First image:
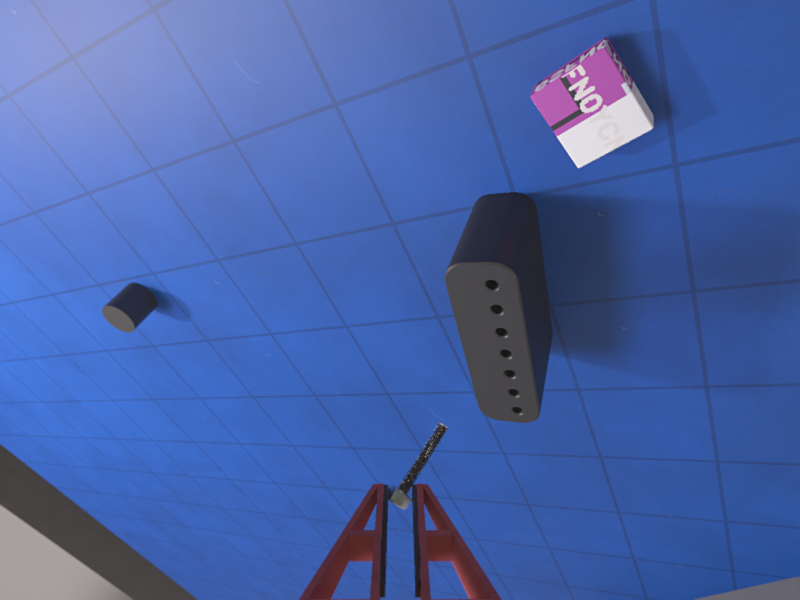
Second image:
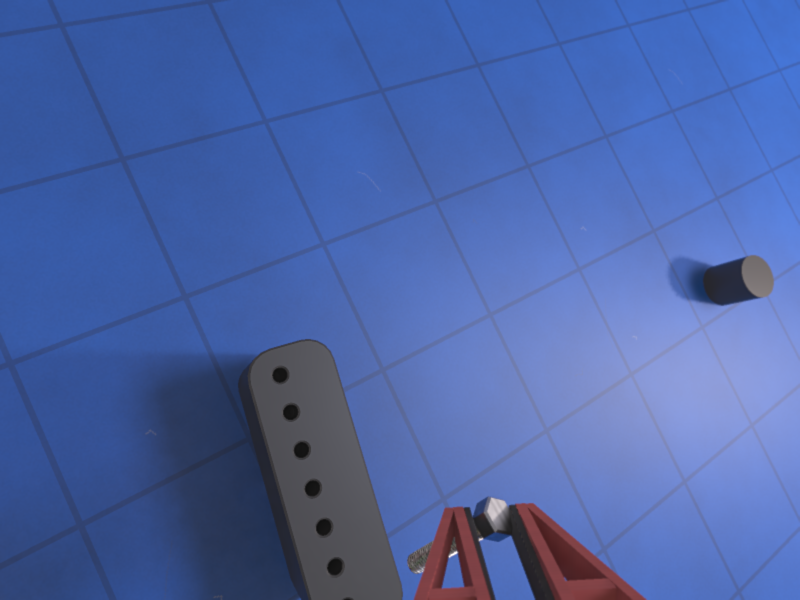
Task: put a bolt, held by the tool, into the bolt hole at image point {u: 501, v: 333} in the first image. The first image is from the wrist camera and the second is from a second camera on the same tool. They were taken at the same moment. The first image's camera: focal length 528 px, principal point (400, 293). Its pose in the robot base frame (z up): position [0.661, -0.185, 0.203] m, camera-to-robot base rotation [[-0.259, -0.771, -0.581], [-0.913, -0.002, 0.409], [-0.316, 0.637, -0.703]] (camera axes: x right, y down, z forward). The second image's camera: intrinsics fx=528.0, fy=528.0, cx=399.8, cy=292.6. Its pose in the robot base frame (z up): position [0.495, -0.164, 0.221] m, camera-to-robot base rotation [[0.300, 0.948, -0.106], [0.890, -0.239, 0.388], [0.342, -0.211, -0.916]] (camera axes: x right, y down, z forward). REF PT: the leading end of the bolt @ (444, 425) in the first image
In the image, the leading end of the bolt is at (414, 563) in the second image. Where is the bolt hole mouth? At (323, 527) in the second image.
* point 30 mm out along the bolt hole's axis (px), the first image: (484, 399)
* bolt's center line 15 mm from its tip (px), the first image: (416, 469)
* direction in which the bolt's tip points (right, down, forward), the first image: [0.56, -0.80, 0.21]
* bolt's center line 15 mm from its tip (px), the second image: (460, 537)
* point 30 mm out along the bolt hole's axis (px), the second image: (352, 554)
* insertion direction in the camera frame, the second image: [-0.34, 0.21, 0.92]
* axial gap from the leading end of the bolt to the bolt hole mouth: 43 mm
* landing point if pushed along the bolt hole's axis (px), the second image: (357, 523)
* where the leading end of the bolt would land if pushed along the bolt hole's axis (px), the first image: (475, 327)
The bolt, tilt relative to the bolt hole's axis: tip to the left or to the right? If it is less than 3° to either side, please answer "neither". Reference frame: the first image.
right
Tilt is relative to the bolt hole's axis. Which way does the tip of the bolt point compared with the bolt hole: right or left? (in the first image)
Right
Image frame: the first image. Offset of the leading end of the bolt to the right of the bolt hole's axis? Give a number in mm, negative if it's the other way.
-9
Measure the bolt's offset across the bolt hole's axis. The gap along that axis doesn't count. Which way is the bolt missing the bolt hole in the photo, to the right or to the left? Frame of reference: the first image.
It's missing it to the left.
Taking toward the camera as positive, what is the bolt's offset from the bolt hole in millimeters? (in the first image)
-1 mm
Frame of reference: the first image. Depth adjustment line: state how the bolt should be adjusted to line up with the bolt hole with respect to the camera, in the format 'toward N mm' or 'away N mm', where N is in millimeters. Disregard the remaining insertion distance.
toward 1 mm
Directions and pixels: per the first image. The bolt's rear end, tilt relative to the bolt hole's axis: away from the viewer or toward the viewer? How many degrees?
30° away
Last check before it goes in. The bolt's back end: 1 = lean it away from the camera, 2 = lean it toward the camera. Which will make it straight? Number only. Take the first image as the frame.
2
